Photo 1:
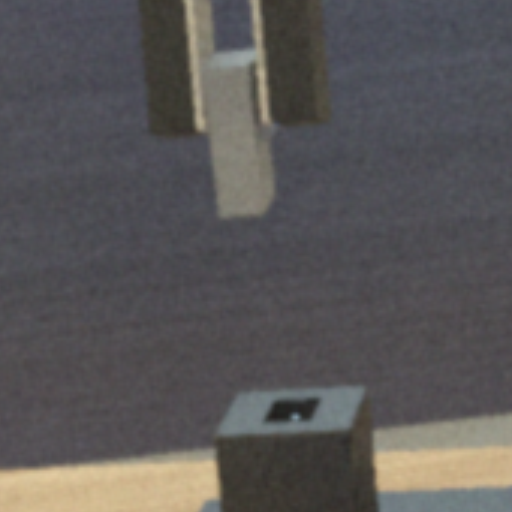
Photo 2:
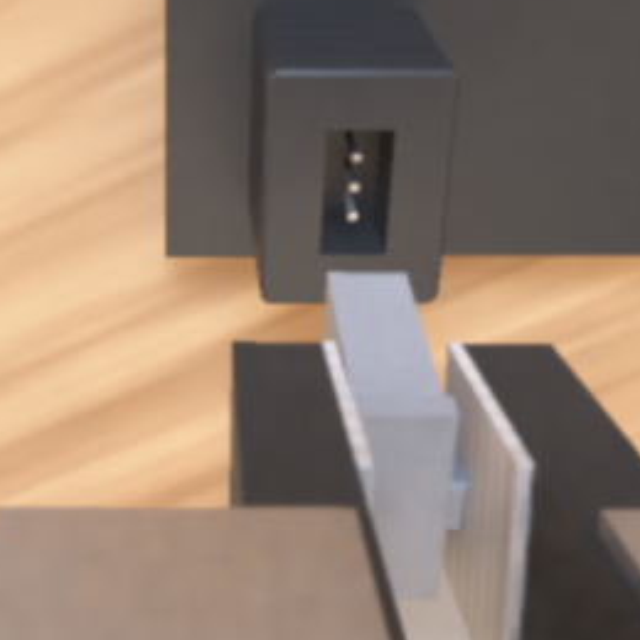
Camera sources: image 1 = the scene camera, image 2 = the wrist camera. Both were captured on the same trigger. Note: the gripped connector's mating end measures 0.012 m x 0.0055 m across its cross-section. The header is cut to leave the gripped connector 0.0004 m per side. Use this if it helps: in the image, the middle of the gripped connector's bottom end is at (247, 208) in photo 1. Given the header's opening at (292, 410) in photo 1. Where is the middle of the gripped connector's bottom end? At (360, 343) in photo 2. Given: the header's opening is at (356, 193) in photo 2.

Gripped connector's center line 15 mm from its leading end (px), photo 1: (234, 90)
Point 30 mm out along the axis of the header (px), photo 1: (271, 177)
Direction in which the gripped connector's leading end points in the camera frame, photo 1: [0.14, 0.97, 0.17]
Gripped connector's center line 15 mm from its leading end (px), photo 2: (388, 470)
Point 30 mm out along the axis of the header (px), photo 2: (414, 370)
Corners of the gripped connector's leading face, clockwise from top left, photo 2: (327, 270), (405, 271), (392, 413), (318, 412)
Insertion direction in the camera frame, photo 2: [-0.03, -0.43, 0.90]
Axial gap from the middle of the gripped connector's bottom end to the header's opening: 26.3 mm
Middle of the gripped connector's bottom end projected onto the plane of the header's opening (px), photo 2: (321, 194)
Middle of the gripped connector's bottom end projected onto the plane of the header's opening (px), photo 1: (266, 411)
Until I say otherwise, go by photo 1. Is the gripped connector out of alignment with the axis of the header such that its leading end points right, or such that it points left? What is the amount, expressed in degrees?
Right, 1°
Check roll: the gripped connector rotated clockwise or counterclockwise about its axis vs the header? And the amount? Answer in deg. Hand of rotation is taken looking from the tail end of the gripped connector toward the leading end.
0°
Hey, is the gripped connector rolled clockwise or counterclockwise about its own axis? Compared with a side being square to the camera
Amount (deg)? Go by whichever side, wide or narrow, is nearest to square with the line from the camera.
Clockwise, 8°
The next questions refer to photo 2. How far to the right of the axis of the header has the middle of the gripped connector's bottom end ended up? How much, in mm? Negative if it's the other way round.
-3.1
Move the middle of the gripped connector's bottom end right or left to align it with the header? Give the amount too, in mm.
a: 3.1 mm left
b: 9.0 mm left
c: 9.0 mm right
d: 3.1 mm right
d
